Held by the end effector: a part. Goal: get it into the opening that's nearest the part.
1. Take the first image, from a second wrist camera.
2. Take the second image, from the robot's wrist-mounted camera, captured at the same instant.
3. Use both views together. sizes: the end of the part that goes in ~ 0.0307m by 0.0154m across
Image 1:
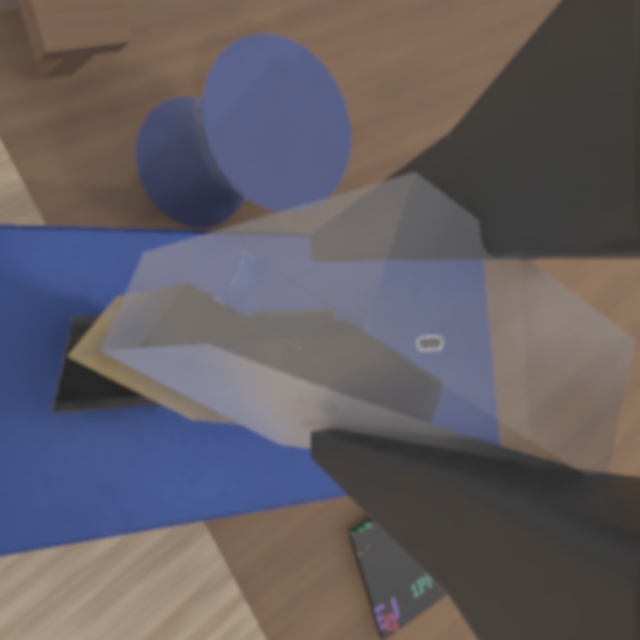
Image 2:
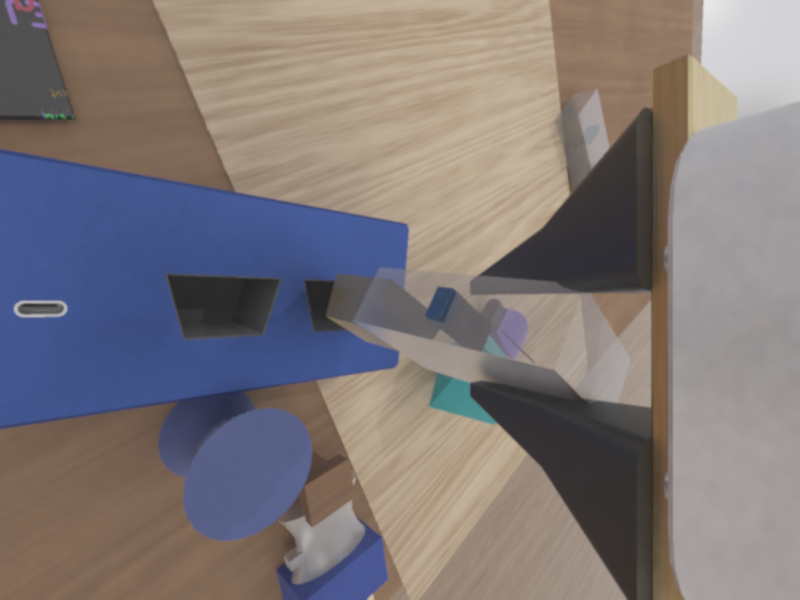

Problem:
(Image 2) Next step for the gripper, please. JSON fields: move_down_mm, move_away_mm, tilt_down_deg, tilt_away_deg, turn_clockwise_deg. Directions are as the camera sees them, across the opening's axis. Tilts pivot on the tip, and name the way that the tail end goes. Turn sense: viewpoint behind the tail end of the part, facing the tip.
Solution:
{"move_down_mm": -1.1, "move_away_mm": -0.4, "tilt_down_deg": 0, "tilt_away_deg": 0, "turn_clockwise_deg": -28}
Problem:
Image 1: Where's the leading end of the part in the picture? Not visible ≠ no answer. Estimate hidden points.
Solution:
(143, 354)
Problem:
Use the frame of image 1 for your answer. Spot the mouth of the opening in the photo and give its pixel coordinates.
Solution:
(129, 360)
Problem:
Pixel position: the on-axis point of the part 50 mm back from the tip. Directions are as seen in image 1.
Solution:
(289, 347)
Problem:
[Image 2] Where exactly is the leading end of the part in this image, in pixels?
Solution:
(354, 311)
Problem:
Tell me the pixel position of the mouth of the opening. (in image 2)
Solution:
(343, 305)
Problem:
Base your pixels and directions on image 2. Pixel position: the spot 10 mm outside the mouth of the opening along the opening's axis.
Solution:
(358, 308)
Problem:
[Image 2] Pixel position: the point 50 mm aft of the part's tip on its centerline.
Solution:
(457, 333)
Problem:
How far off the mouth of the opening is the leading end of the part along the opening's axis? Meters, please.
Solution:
0.0072 m
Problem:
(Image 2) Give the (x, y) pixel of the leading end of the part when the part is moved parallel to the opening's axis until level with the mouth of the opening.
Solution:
(343, 308)
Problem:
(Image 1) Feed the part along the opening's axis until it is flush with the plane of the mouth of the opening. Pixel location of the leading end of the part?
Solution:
(128, 355)
